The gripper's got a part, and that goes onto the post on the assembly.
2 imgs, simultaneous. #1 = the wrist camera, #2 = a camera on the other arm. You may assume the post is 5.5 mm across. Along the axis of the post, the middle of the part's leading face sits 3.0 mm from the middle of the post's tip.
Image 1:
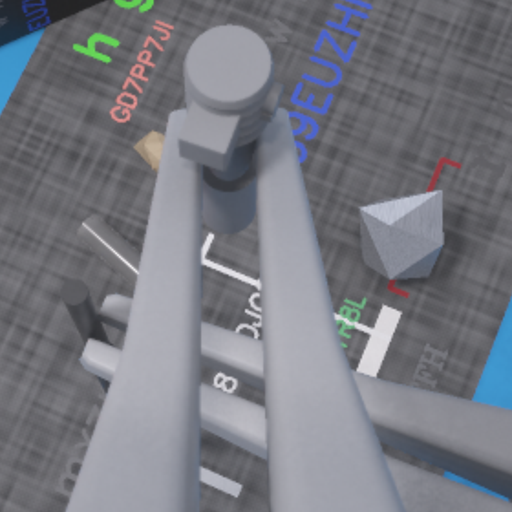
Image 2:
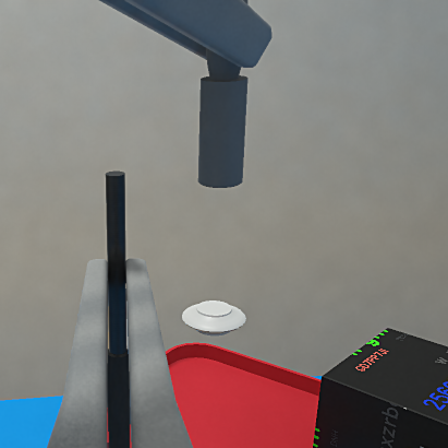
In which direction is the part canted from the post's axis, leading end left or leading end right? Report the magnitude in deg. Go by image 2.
Right, 1 deg
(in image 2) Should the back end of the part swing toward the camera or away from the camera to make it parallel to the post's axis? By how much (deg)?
Away, 1 deg
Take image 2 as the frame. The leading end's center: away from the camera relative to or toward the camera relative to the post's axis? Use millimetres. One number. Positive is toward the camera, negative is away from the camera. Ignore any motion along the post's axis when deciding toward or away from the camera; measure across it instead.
21
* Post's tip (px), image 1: [74, 291]
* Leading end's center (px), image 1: [228, 208]
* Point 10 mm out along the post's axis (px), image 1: [67, 277]
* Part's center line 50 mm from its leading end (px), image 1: [228, 105]
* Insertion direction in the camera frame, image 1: [0.07, 0.32, 0.95]
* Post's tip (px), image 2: [115, 173]
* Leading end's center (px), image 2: [220, 182]
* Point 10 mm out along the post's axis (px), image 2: [114, 137]
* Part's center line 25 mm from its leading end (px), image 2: [224, 76]
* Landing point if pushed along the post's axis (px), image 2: [219, 194]
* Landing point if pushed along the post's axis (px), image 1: [228, 213]
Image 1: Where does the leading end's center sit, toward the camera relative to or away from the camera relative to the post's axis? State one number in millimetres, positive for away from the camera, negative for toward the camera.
9
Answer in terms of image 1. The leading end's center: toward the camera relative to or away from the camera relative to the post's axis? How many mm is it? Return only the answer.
Away, 9 mm
